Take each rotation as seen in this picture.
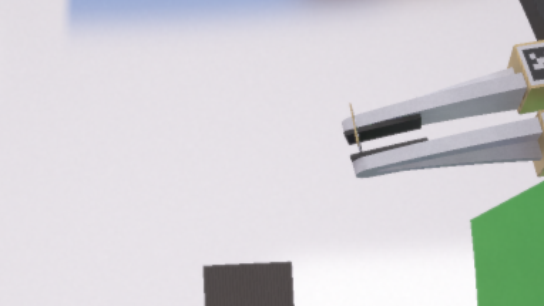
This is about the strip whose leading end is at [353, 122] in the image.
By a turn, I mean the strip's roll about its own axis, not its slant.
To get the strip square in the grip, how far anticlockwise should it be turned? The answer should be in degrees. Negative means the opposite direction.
5
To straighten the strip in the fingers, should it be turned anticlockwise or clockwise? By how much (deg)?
Anticlockwise, 5°
